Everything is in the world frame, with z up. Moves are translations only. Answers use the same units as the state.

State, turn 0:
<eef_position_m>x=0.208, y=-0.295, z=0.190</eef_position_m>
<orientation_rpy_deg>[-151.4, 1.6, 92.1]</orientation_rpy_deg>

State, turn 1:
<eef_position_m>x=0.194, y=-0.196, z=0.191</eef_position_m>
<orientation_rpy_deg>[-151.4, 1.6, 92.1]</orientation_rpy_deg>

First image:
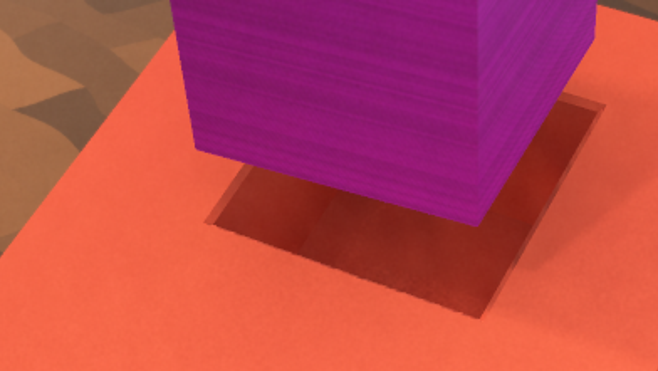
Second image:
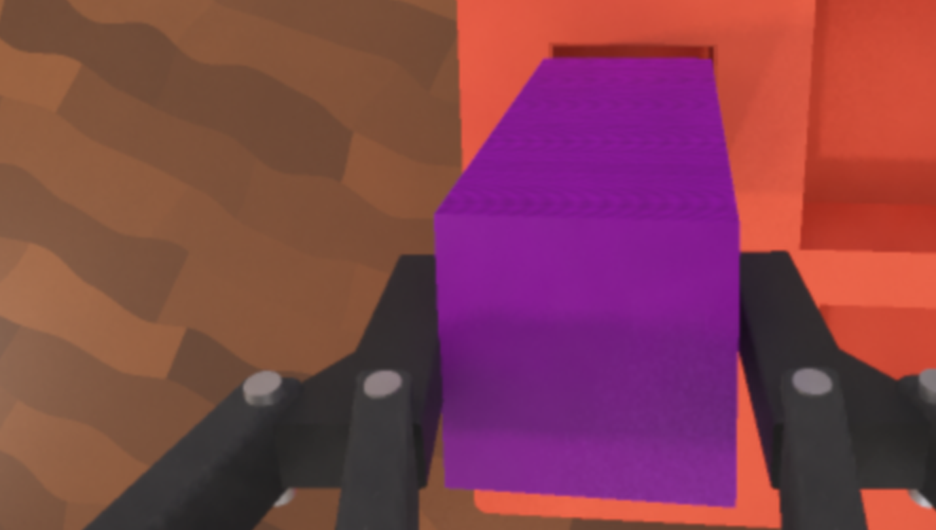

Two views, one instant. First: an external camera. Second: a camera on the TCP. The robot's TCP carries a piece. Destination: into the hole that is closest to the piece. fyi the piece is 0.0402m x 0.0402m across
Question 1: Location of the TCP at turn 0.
x=0.208, y=-0.295, z=0.190
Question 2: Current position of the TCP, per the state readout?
x=0.194, y=-0.196, z=0.191
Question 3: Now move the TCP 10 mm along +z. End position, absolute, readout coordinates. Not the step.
x=0.194, y=-0.196, z=0.201
